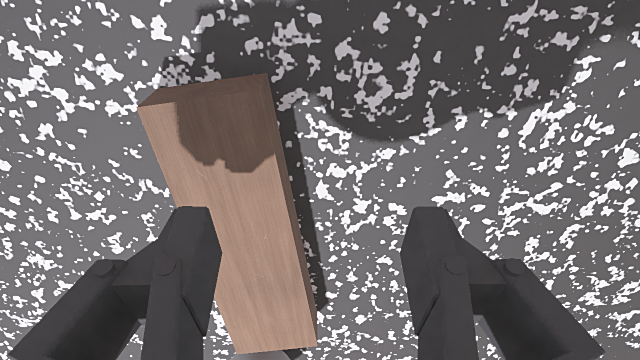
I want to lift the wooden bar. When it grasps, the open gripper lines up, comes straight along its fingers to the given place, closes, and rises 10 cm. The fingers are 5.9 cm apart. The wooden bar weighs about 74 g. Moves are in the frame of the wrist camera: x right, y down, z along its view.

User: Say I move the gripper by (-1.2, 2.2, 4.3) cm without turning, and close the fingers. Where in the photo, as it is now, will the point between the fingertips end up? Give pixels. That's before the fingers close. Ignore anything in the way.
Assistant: (286, 268)

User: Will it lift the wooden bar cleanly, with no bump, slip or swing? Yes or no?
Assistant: No
